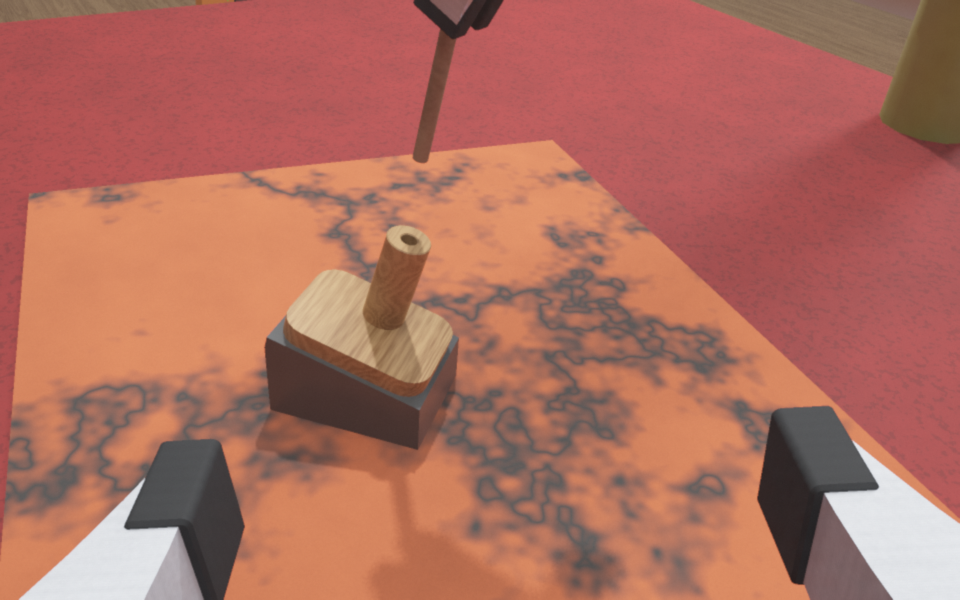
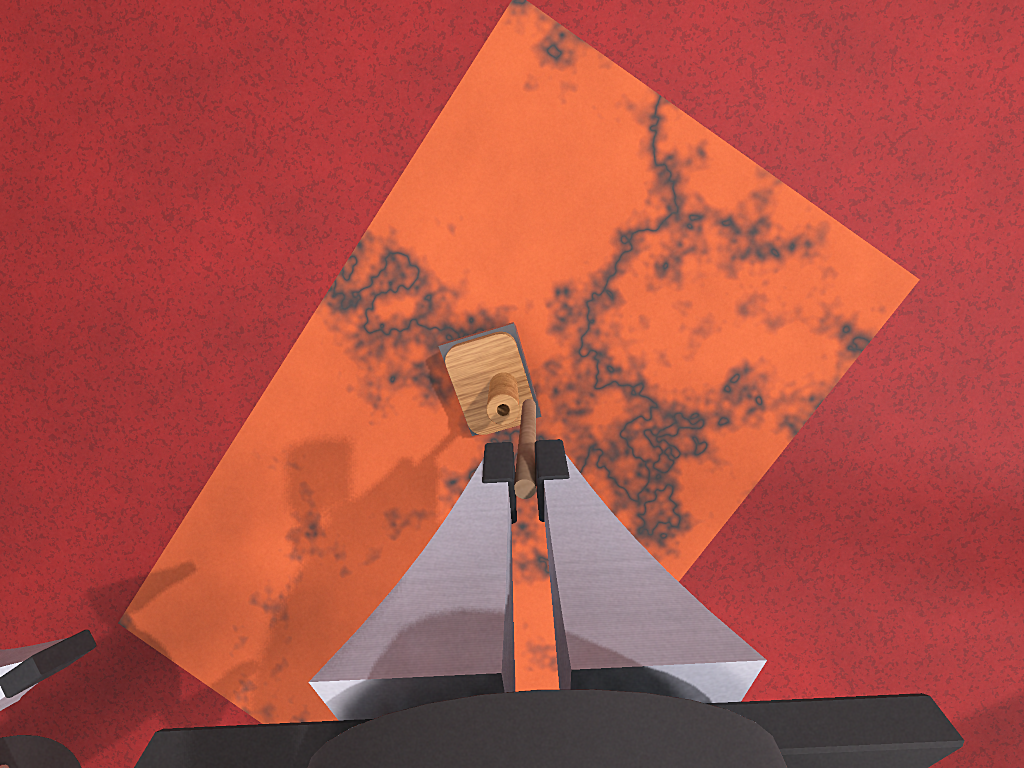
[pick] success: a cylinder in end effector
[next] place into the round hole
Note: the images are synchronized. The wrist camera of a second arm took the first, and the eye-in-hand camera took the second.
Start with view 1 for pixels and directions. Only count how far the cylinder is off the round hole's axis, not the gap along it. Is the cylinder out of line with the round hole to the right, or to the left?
left
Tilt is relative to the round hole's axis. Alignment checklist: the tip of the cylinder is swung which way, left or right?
right
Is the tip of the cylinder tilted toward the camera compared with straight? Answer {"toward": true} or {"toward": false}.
{"toward": false}
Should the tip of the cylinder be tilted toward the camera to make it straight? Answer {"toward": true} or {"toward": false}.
{"toward": true}
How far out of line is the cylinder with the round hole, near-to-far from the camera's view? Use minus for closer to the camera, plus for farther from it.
+16.1 mm
